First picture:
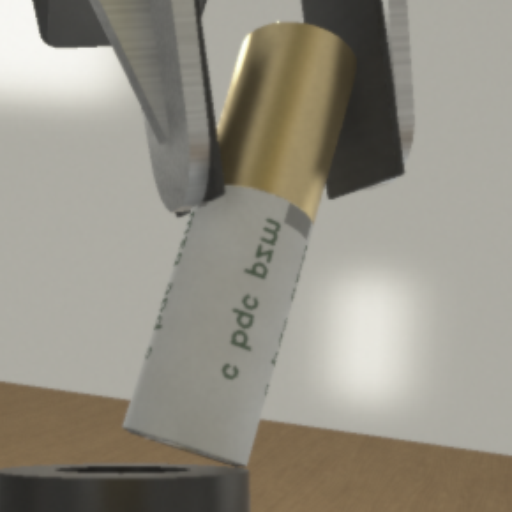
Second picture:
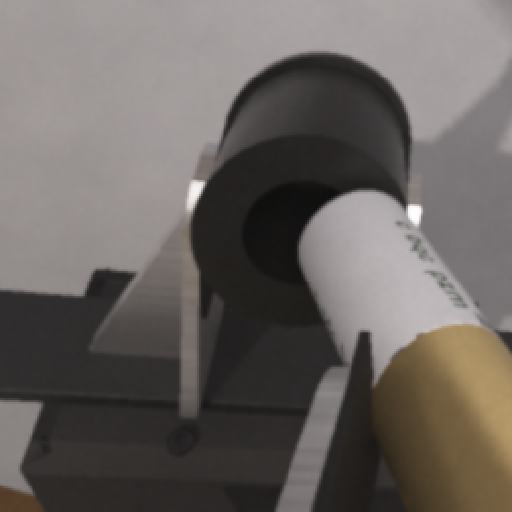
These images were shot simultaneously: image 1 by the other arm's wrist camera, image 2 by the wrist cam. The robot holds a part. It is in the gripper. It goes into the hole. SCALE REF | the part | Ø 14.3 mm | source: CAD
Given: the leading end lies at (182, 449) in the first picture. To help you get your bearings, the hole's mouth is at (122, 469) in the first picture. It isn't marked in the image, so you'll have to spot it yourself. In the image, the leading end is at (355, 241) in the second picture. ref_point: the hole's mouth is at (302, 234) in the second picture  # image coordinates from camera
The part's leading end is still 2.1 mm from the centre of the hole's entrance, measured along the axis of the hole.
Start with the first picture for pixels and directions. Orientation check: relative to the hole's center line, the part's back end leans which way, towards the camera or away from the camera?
away

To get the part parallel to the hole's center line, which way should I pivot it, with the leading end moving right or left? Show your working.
Leading end at (182, 449)
50 mm back along its center line: (299, 57)
If it were straight, that would be at (178, 34)
The difference has a component of 121.8 px right
At about 8.13 px/mm, that's 121.8 / 8.13 = 15.0 mm
Its back end leans asin(15.0 / 50) = 17° that way, so its leading end points left
Answer: right

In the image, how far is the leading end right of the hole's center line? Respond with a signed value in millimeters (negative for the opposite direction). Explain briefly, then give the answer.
Leading end at (182, 449), hole at (122, 469)
Gap along the axis ≈ 2.1 mm
Pushed straight in, it lands at (183, 468)
Its miss has a component of 60.2 px right
Scale that way ≈ 9.12 px/mm
Offset = 60.2 / 9.12 = 6.6 mm
Answer: 6.6

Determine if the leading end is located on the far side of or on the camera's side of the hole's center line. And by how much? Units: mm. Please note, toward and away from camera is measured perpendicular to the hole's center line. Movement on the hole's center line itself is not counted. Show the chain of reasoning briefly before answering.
The first picture: leading end at (182, 449), hole at (122, 469)
The second picture: leading end at (355, 241), hole at (302, 234)
Let g be the gap along the axis, d the offset away from the first picture's camera, and s the offset to the right in the first picture
s ≈ 6.6 mm
In the first picture it looks 2.1 mm out along the axis: 1.0 g + 0.05 d = 2.1
In the second picture it looks 0.1 mm out along the axis: 0.49 g - 0.87 d = 0.1
Solving: g = 2.0 mm, d = 1.0 mm
Answer: 1.0 mm to the far side
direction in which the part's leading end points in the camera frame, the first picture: [-0.30, 0.94, -0.18]
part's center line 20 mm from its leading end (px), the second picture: (409, 334)
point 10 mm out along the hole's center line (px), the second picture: (294, 277)
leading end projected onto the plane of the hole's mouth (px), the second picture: (355, 233)
